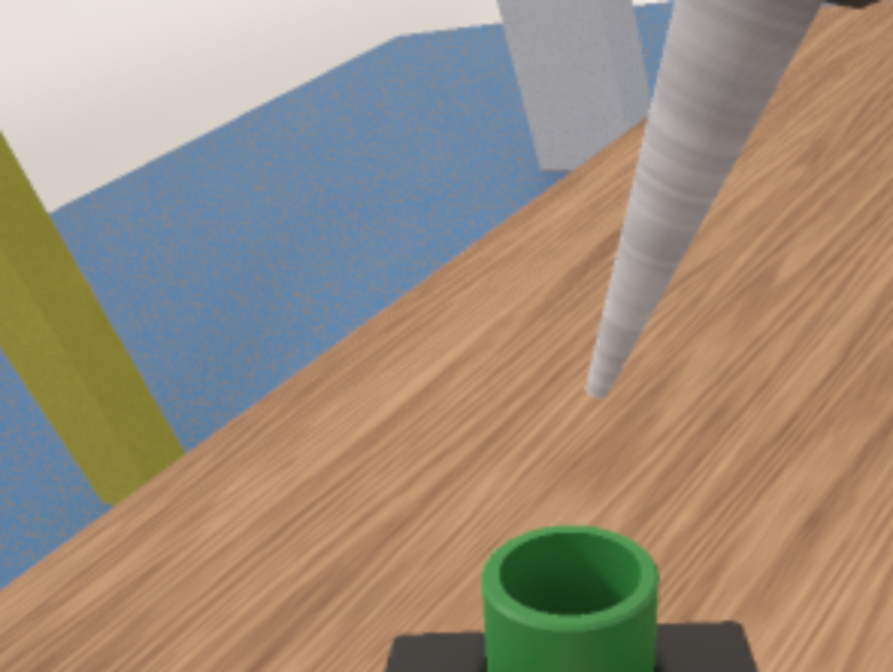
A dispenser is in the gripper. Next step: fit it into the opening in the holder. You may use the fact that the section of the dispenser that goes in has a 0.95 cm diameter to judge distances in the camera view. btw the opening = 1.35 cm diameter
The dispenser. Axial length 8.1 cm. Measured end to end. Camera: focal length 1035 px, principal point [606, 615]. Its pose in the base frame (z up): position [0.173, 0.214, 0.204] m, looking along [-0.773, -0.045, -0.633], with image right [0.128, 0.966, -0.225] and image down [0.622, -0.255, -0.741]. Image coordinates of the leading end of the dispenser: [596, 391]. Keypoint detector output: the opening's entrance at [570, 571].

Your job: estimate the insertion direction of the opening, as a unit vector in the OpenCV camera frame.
[-0.01, 0.79, 0.62]
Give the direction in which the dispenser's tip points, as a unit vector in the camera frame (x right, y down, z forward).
[-0.33, 0.70, 0.64]
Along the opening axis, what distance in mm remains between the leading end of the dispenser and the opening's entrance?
18.8 mm
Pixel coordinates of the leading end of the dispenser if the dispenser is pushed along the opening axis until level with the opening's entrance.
[595, 575]
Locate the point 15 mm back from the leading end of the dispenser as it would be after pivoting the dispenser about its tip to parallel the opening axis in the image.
[597, 205]
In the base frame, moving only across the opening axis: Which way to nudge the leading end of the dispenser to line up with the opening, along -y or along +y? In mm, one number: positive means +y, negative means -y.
-2.2
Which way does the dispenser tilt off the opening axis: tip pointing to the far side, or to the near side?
far side
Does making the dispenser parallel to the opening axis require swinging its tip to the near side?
yes
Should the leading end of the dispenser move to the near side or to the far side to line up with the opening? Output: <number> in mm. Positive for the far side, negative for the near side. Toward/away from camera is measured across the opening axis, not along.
0.6
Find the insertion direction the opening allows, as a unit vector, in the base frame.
[0.01, -0.24, -0.97]
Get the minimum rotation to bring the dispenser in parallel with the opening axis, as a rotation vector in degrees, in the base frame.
[18, -6, 2]
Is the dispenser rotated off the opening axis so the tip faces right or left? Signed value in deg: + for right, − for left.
-18
